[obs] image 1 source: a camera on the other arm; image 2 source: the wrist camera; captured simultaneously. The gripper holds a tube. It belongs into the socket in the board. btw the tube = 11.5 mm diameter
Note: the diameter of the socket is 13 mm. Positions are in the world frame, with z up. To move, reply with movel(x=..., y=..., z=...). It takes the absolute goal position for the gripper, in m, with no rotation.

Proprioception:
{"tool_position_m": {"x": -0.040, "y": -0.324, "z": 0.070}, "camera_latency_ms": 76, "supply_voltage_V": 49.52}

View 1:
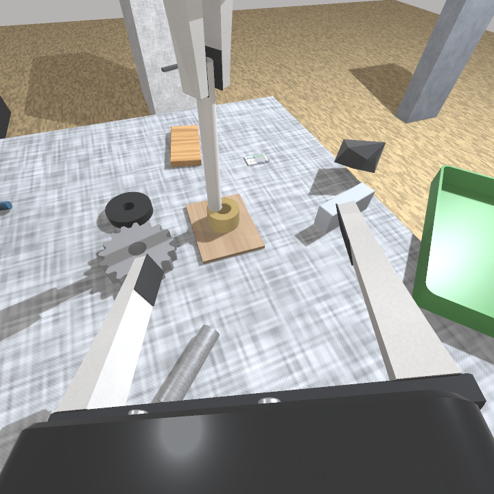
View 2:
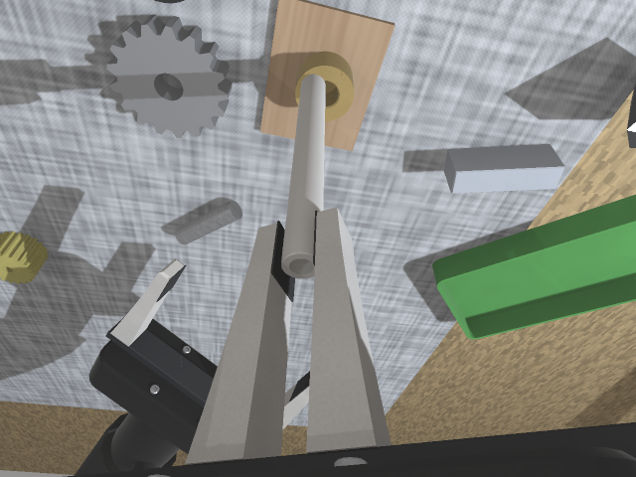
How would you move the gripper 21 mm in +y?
movel(x=-0.040, y=-0.303, z=0.070)
